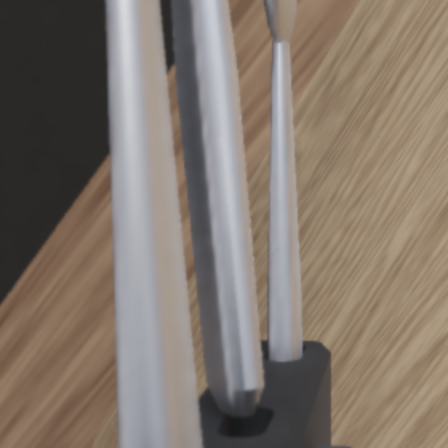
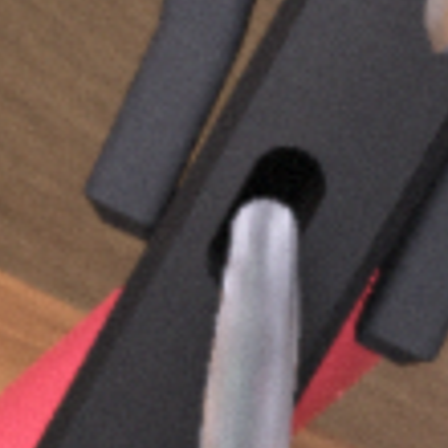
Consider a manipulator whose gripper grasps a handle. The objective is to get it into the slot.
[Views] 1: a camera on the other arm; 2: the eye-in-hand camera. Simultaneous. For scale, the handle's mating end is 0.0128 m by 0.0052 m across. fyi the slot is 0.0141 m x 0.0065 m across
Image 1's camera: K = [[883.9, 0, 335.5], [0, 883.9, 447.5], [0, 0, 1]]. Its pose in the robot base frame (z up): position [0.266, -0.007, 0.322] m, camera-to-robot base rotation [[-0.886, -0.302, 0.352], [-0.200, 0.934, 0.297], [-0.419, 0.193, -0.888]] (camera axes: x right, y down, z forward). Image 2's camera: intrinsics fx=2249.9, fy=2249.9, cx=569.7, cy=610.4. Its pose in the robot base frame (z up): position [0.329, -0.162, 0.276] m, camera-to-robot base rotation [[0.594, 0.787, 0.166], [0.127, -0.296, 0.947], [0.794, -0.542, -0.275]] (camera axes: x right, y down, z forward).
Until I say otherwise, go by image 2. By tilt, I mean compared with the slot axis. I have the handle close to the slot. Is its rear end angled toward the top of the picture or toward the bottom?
Bottom
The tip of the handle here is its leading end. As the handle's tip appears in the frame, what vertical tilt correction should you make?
Tip tilted down
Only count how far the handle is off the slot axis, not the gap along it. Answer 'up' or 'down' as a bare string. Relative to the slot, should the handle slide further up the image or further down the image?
up
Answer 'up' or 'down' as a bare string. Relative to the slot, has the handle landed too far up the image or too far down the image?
down
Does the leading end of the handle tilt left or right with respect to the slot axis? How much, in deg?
left, 1°
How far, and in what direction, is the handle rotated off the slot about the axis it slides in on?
31 degrees counterclockwise
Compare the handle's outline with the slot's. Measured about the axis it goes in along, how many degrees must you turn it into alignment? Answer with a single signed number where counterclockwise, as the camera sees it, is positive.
-31 degrees
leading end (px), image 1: [236, 411]
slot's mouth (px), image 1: [246, 421]
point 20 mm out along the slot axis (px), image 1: [241, 271]
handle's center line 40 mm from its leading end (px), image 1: [208, 101]
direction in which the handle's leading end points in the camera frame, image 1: [0.06, 0.97, 0.25]
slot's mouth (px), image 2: [265, 222]
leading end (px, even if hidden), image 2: [269, 258]
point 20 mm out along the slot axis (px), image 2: [248, 275]
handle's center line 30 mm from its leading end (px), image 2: [253, 389]
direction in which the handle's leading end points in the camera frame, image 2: [-0.08, -0.46, 0.88]
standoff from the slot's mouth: 0.6 mm
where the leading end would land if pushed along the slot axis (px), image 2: [269, 257]
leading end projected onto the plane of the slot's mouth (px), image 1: [237, 415]
